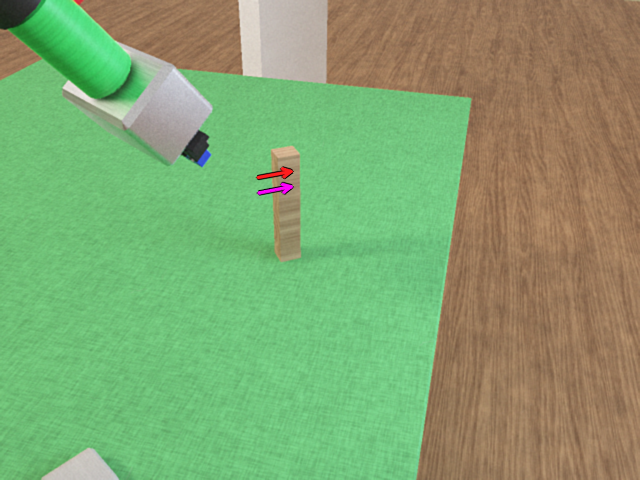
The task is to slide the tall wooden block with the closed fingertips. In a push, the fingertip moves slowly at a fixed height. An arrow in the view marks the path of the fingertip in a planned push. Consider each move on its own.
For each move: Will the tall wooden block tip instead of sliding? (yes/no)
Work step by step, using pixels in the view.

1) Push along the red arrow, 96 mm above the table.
Center of mass: (286, 206)
Path: (258, 177) to (291, 171)
The push is 96 mm up, and the edge of the base is 11 mm past the center of mass.
Tipping takes table friction over about 0.1, and most tables have more.
Answer: yes

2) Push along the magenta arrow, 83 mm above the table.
Center of mass: (286, 206)
Path: (259, 192) to (290, 186)
The push is 83 mm up, and the edge of the base is 12 mm past the center of mass.
Tipping takes table friction over about 0.1, and most tables have more.
Answer: yes
